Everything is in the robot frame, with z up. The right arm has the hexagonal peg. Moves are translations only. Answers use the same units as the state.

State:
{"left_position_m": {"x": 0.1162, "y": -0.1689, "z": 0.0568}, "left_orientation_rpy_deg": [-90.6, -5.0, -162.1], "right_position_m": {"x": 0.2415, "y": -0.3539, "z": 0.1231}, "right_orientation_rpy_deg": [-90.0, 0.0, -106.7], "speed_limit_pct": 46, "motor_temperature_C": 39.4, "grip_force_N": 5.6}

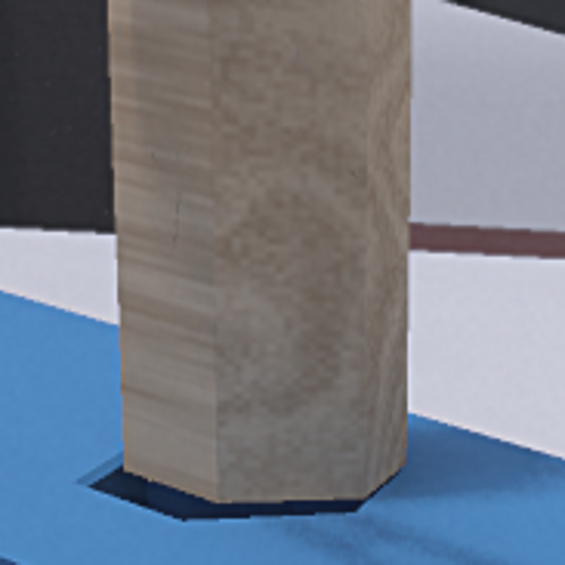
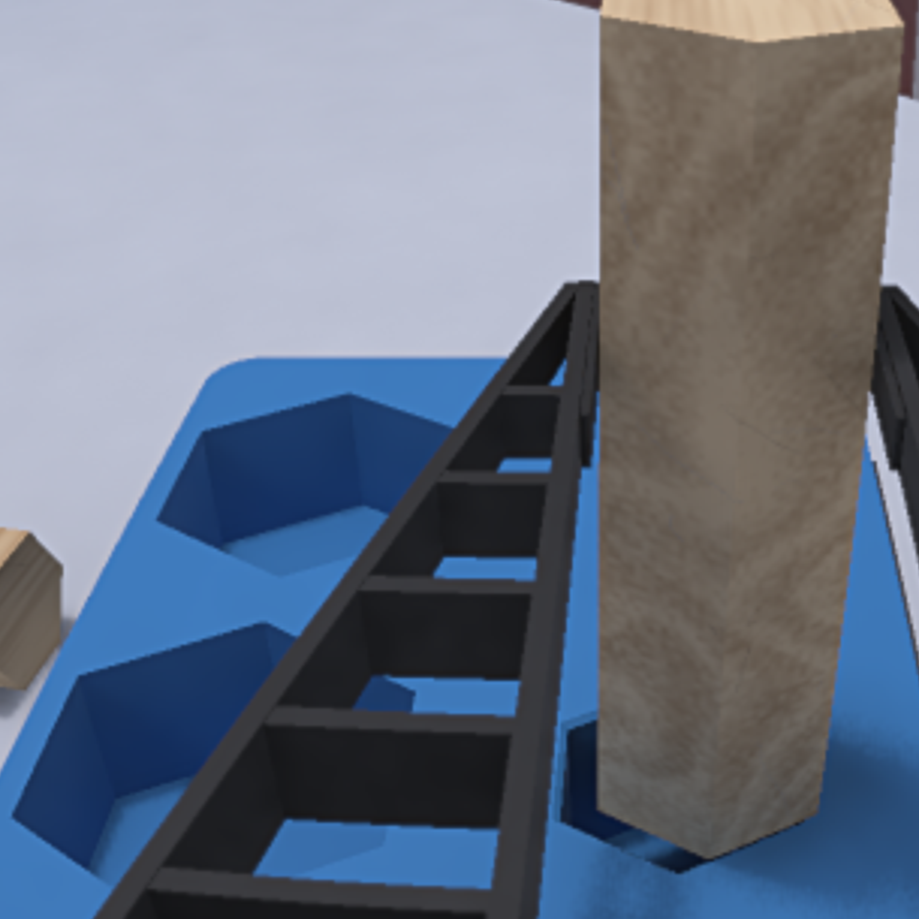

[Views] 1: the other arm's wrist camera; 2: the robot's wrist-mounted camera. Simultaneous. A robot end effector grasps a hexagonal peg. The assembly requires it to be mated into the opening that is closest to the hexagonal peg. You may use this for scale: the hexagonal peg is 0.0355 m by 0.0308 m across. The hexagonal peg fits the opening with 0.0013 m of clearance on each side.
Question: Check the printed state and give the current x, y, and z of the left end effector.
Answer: {"x": 0.1162, "y": -0.1689, "z": 0.0568}
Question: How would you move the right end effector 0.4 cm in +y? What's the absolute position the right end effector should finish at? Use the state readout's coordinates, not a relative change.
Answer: {"x": 0.2415, "y": -0.3499, "z": 0.1231}
